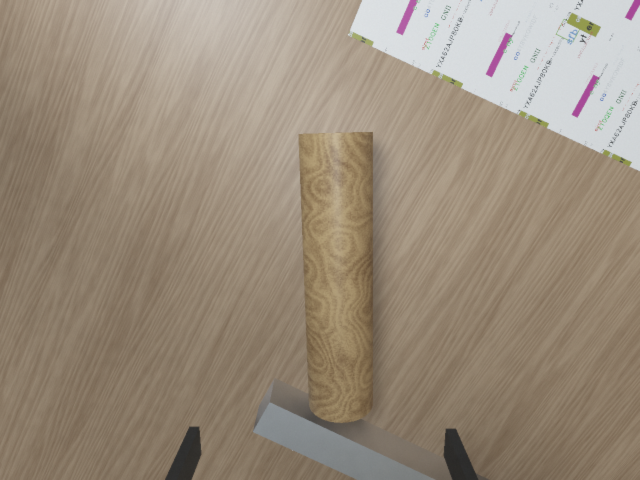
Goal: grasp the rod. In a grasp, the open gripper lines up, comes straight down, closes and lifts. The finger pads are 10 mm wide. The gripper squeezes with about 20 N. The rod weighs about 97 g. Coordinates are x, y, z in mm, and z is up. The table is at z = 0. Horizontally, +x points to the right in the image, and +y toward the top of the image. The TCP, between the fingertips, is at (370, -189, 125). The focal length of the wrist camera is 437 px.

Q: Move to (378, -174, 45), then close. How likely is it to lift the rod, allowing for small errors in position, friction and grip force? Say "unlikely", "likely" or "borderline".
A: unlikely
